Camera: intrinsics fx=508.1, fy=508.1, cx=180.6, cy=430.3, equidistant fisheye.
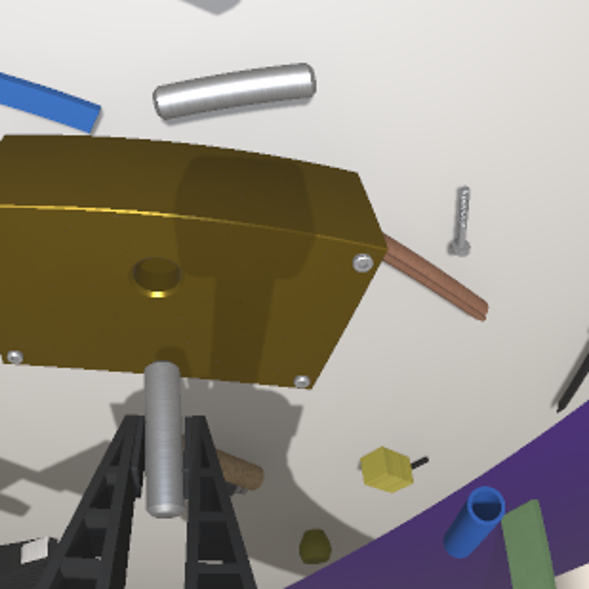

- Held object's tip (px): (161, 366)
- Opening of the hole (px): (156, 278)
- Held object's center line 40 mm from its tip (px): (165, 507)
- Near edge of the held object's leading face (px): (162, 360)
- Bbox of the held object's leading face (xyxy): [149, 360, 174, 372]
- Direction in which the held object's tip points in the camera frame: [-0.04, -0.92, 0.40]
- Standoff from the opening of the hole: 14.3 mm
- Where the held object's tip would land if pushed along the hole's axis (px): (164, 327)
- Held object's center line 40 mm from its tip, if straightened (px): (154, 501)
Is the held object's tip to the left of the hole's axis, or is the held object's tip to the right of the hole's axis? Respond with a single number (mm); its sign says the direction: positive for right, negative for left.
3.1
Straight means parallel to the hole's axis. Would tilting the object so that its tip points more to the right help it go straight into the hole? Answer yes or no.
yes
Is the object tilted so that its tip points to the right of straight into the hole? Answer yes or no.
no
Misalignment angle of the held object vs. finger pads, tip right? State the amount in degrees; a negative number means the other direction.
-4.0
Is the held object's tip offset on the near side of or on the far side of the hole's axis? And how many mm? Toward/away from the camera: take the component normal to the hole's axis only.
Far side, 19.9 mm
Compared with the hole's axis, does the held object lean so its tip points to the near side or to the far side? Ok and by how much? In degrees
Near side, 5.9°
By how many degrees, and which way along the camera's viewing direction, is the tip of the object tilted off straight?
5.9° toward the camera
